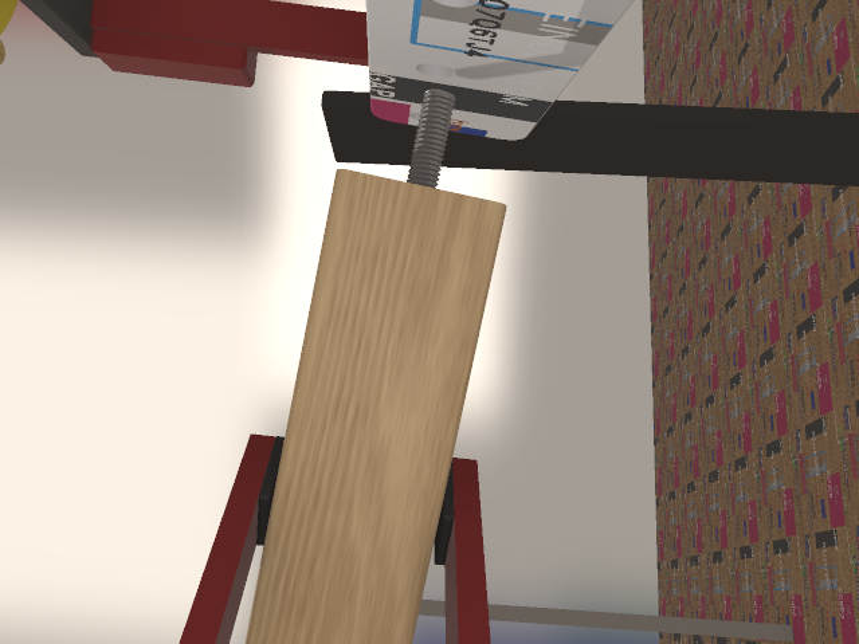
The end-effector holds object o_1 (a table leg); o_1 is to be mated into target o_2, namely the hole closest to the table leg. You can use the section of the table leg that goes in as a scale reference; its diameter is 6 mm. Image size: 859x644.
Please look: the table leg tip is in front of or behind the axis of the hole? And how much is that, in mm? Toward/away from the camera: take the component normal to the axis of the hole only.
behind, 3.1 mm

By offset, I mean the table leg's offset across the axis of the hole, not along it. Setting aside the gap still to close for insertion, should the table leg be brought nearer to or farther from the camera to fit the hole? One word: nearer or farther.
nearer

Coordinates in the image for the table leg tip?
[440, 94]

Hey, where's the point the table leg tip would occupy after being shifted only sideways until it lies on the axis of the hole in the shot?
[433, 88]

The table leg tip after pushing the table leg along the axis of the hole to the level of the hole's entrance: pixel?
[442, 77]

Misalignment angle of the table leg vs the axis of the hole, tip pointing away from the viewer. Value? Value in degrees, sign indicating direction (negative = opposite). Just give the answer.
3

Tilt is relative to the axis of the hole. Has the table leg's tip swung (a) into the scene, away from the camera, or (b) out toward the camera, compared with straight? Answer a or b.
a

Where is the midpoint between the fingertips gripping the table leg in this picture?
[362, 468]

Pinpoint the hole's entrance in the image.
[435, 70]

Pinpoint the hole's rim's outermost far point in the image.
[435, 77]

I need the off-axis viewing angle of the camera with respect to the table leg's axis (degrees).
71 degrees

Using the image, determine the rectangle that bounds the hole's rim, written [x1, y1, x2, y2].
[415, 63, 455, 77]

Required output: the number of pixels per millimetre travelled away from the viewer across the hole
1.8

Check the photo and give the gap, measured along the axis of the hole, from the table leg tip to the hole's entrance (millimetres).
3.3 mm

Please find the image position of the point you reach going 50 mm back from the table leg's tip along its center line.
[385, 360]

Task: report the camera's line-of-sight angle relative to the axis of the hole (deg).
72 degrees

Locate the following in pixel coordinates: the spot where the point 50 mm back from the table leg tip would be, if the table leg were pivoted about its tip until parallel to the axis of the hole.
[401, 363]

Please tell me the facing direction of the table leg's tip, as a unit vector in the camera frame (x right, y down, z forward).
[0.20, -0.98, 0.06]
